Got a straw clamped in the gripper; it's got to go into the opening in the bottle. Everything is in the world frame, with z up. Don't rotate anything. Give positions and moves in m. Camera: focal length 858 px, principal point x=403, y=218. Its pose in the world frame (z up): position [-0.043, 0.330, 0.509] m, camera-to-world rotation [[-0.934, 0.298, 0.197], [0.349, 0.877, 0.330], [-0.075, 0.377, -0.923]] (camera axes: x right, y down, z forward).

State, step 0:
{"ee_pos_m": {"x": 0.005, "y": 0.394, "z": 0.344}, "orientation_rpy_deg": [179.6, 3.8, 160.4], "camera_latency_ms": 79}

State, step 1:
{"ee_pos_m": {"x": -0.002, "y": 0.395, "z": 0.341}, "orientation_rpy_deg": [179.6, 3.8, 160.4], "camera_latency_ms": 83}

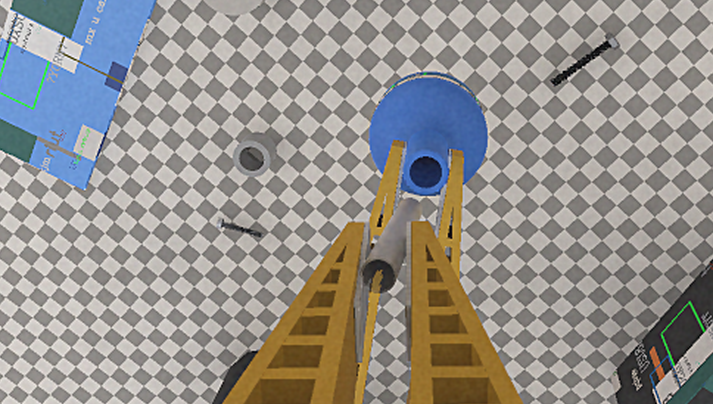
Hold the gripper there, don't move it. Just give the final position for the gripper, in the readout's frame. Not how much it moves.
{"x": -0.002, "y": 0.395, "z": 0.341}
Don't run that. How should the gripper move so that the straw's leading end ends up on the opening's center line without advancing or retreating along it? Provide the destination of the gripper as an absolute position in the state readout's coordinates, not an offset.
{"x": -0.008, "y": 0.389, "z": 0.340}
